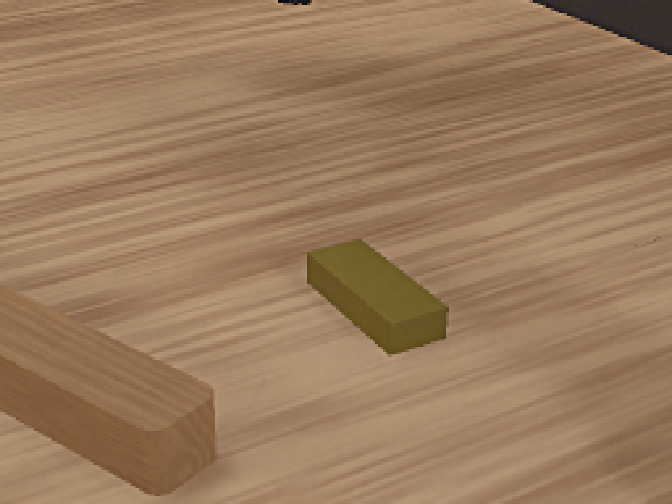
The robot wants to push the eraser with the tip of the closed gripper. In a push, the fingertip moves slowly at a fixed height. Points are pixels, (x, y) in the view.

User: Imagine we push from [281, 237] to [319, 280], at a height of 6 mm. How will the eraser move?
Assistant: It slides, and turns counterclockwise by about 15° (seen from above).
